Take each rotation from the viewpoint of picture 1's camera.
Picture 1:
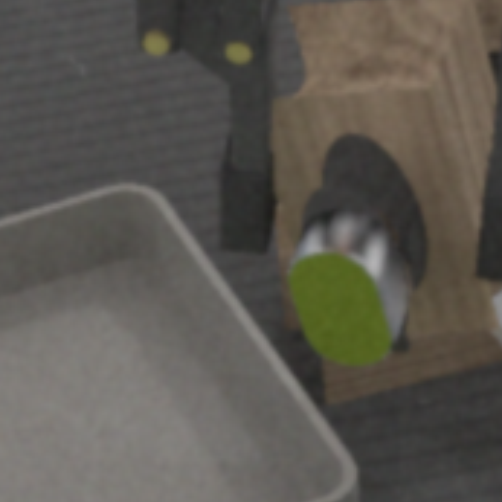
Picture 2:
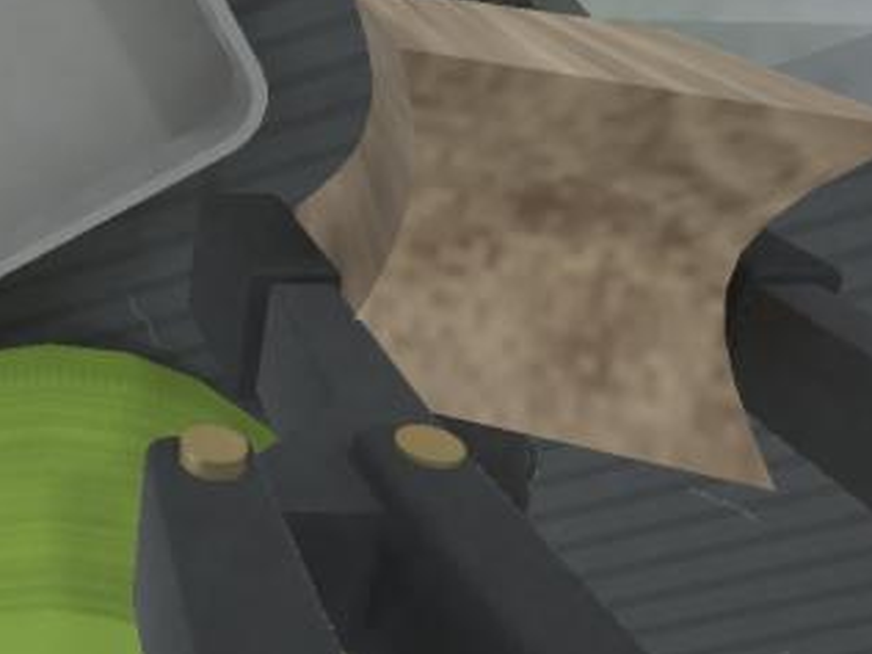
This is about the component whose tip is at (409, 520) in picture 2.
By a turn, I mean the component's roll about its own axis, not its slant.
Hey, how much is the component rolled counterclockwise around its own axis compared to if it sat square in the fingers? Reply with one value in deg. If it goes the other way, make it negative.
+16.8
